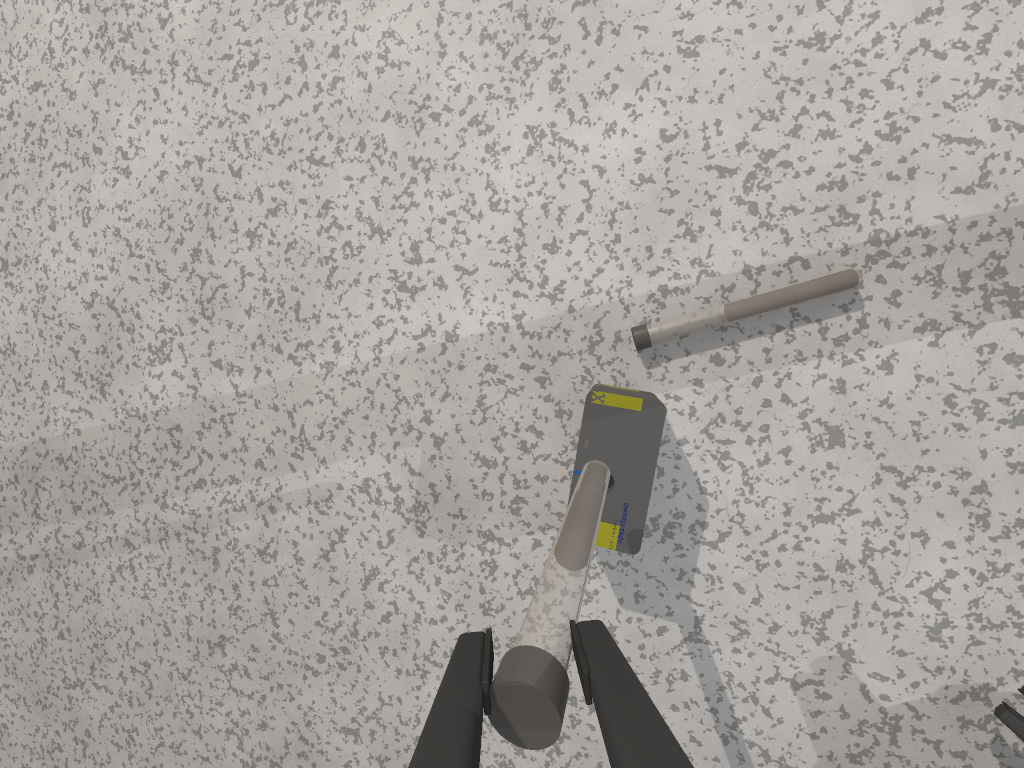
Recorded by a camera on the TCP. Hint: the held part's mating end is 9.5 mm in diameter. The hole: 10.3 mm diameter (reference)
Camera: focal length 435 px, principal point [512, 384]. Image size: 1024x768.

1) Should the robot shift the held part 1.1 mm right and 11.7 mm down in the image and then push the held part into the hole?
Not yet. Tilt the held part's back end 4° right and 7° up in the image, pivoting on its leading end. Then make that move, and slide it straight in.
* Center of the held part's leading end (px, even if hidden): [596, 472]
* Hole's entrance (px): [601, 482]
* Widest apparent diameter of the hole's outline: 26 px
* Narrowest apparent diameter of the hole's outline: 24 px
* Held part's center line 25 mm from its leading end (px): [586, 504]
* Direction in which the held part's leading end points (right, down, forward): [0.30, -0.19, 0.94]
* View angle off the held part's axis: 23°
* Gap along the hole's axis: 27.3 mm
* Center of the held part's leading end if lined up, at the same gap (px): [599, 505]
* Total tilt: 8°
